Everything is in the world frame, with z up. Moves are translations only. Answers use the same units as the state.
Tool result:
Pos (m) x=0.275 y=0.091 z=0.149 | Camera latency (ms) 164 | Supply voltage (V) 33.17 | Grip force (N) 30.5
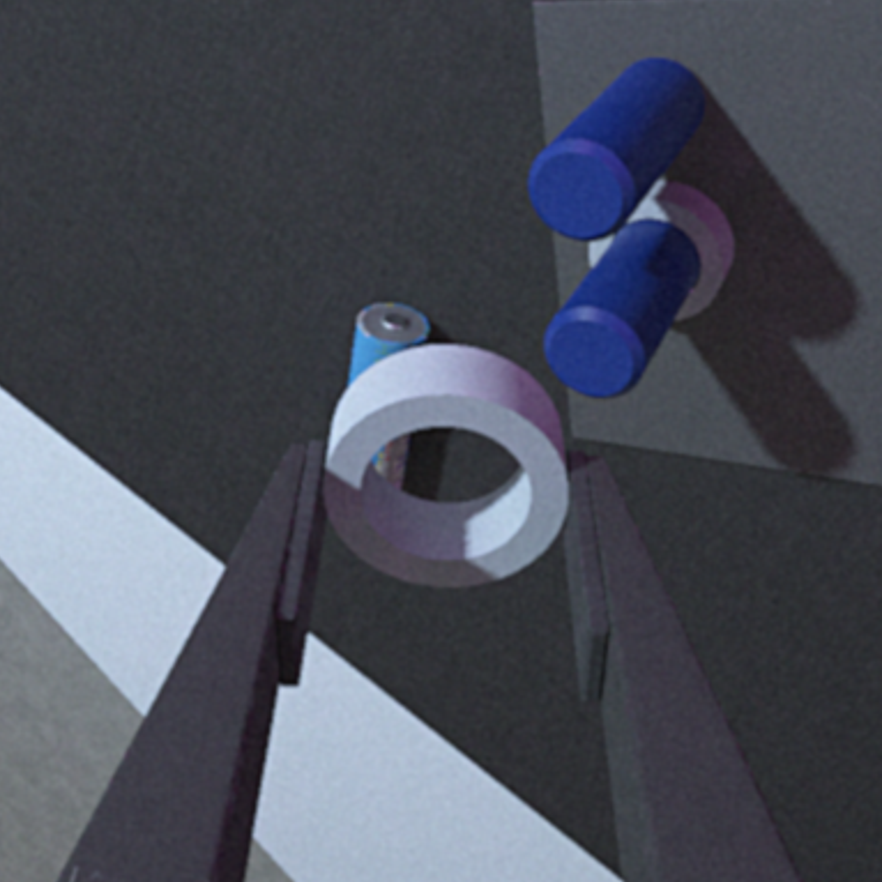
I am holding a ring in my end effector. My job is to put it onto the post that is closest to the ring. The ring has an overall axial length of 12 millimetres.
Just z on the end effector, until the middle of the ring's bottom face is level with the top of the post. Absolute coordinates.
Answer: x=0.275 y=0.091 z=0.069
